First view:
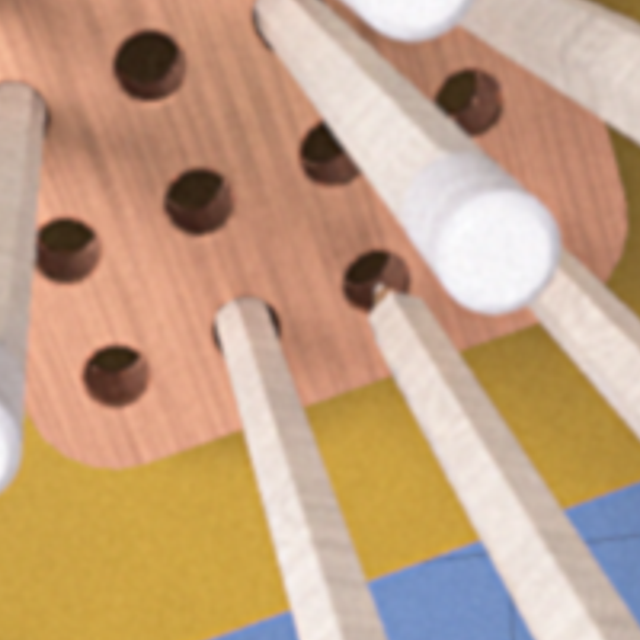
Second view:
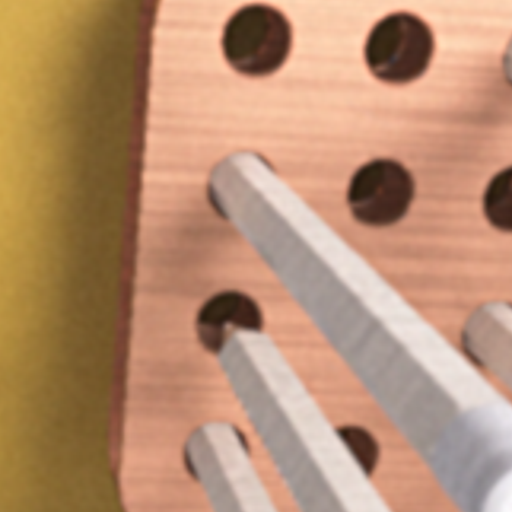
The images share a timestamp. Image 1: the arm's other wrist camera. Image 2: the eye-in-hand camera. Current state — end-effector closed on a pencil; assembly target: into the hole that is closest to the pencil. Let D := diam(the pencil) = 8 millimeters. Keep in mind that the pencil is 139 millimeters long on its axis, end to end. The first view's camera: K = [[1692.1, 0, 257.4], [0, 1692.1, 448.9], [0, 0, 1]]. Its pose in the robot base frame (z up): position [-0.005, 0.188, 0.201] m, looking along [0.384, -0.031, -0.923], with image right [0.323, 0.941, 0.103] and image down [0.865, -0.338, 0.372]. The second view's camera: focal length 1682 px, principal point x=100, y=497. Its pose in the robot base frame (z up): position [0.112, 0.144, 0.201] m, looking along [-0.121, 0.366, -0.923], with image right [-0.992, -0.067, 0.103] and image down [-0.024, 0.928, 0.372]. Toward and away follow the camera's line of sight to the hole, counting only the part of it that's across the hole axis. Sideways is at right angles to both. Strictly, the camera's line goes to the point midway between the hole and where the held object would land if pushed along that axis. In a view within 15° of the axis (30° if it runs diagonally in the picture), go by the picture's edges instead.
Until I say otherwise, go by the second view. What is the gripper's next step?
It's lined up and straight, so push it straight in.
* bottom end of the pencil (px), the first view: x=379, y=288
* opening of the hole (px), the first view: x=376, y=283
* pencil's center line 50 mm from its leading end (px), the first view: x=460, y=423
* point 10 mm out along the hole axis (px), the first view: x=389, y=305
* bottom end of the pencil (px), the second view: x=228, y=327
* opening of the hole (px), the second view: x=229, y=324
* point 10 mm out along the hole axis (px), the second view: x=243, y=346
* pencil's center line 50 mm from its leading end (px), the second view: x=310, y=459
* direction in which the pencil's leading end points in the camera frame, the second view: [-0.10, -0.37, 0.92]
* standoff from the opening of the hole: 1 mm
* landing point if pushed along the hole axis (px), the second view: x=226, y=324
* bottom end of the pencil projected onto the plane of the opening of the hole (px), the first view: x=378, y=286

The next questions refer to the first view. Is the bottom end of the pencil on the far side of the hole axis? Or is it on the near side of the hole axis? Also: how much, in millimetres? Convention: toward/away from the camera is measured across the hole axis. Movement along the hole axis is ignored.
0 mm
